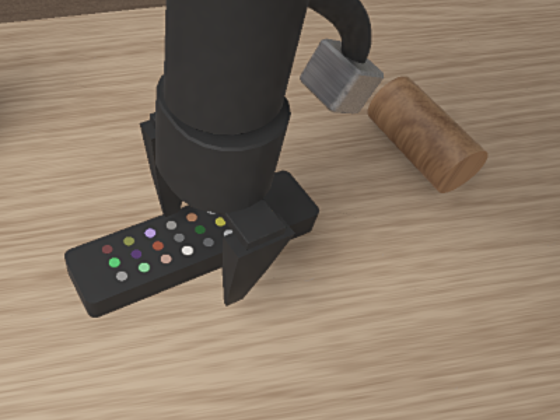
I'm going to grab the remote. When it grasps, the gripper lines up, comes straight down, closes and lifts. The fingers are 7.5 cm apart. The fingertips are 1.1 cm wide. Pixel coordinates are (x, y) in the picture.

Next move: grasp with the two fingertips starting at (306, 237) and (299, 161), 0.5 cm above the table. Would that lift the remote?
No
